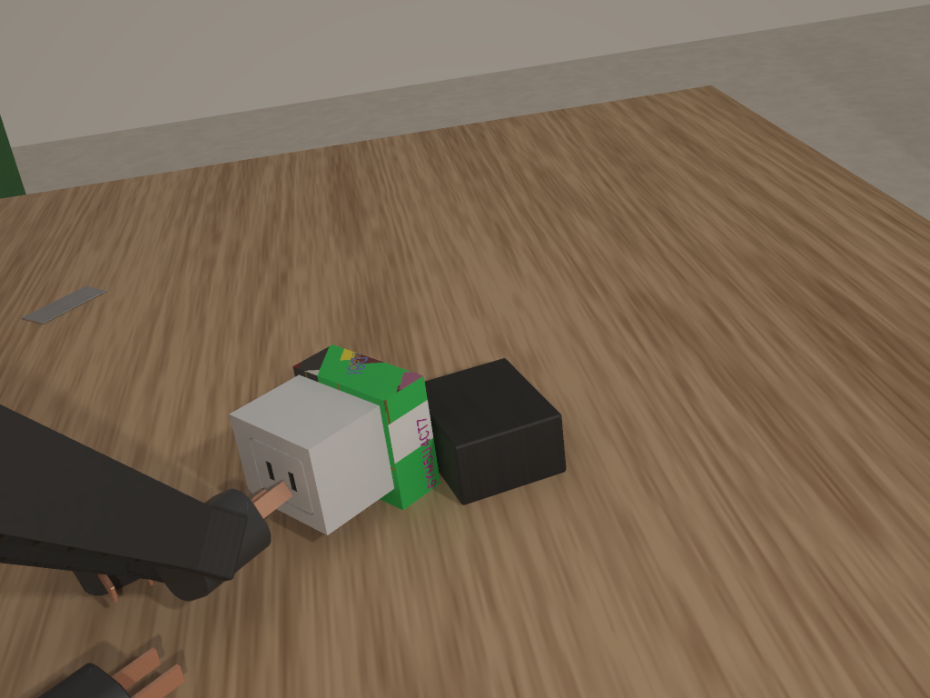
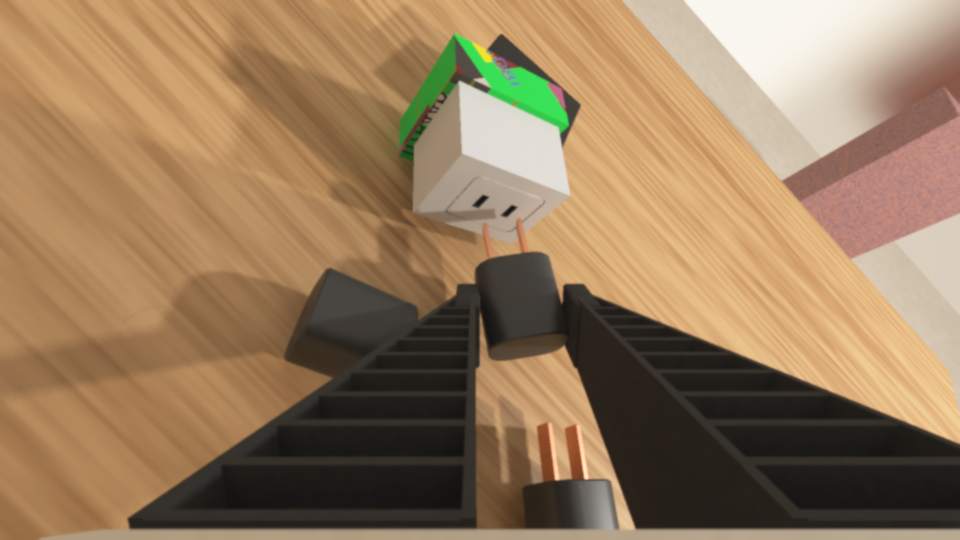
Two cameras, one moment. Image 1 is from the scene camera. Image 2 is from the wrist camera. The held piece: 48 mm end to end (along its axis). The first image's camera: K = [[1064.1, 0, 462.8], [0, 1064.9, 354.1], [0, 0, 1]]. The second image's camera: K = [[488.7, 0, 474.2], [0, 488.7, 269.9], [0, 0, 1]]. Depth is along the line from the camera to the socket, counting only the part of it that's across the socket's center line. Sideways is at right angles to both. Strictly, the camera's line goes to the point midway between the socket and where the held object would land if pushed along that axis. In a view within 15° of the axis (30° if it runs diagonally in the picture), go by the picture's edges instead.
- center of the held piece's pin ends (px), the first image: (278, 492)
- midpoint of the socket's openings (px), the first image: (281, 476)
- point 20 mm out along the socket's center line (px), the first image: (237, 504)
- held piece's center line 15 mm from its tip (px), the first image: (248, 514)
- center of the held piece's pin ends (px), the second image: (501, 224)
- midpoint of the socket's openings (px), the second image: (494, 206)
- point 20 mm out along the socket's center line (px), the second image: (498, 252)
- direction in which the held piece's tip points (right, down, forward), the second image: [-0.16, -0.89, 0.43]
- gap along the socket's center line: 5.2 mm
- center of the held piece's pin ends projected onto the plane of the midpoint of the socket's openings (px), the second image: (500, 213)
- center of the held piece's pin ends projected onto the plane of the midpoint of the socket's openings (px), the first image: (289, 485)

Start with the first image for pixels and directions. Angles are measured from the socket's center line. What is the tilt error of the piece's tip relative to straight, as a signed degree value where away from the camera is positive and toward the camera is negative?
+7°

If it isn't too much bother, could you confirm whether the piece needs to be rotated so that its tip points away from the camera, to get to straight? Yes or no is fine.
No

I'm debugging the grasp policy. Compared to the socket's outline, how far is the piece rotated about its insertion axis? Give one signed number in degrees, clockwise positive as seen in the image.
-32°

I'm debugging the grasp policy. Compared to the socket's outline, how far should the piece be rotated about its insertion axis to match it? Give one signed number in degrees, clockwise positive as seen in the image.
32°

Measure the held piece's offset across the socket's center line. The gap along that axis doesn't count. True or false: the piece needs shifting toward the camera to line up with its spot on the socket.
False

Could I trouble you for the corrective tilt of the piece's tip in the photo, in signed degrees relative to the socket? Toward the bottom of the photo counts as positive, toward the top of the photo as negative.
+4°

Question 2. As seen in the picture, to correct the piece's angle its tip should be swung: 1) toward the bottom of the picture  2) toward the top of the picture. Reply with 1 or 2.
1

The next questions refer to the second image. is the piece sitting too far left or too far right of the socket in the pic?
too far right

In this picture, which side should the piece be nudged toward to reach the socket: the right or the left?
It should be nudged toward the left.
